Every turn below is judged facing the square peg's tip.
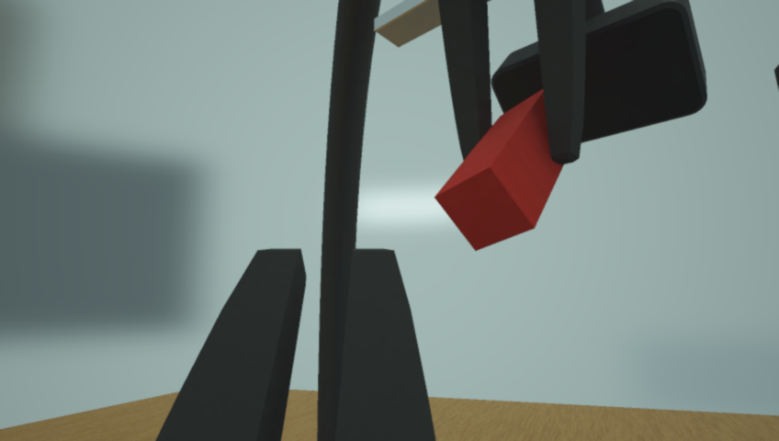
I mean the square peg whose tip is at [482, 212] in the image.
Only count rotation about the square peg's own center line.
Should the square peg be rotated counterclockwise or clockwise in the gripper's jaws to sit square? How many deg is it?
clockwise, 13 degrees
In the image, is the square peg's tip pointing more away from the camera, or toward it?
toward
